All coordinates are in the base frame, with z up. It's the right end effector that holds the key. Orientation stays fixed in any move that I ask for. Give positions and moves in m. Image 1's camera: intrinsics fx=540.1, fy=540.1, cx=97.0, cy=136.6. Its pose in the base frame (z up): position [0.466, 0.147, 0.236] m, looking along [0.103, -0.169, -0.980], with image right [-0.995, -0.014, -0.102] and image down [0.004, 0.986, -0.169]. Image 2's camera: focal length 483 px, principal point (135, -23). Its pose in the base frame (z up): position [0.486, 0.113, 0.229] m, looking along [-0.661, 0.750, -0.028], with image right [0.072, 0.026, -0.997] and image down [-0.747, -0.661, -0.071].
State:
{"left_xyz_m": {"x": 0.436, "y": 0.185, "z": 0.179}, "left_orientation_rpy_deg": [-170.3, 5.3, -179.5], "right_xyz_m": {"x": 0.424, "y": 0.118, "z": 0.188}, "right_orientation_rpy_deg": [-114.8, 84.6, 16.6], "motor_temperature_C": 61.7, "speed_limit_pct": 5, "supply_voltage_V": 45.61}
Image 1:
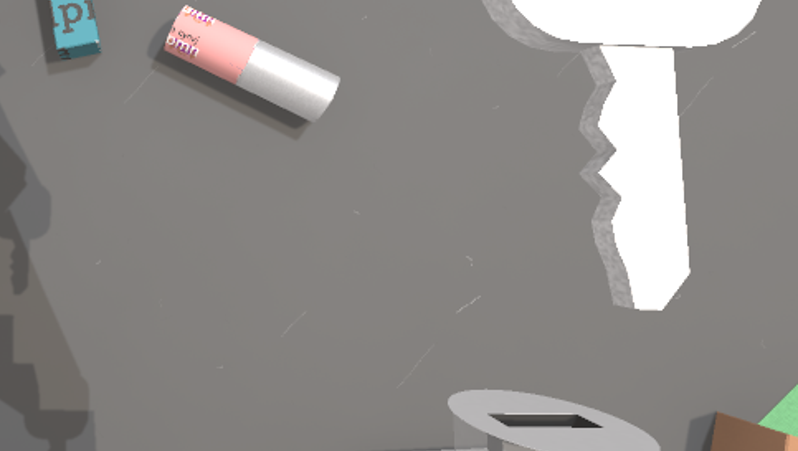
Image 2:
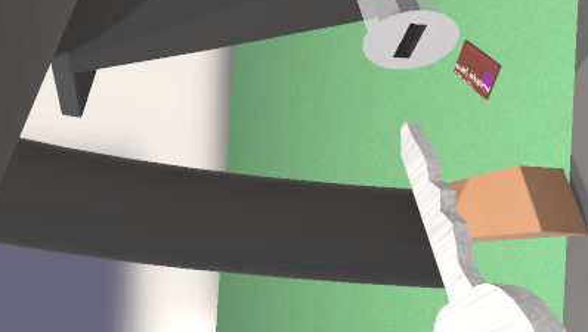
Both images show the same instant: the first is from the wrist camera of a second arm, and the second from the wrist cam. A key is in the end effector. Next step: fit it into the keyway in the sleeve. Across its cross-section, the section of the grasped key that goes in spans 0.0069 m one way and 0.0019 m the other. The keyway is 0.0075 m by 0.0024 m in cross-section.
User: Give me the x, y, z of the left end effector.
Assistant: {"x": 0.436, "y": 0.185, "z": 0.179}

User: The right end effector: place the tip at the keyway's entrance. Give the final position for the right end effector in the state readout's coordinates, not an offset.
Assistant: {"x": 0.432, "y": 0.127, "z": 0.188}

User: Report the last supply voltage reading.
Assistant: 45.61 V
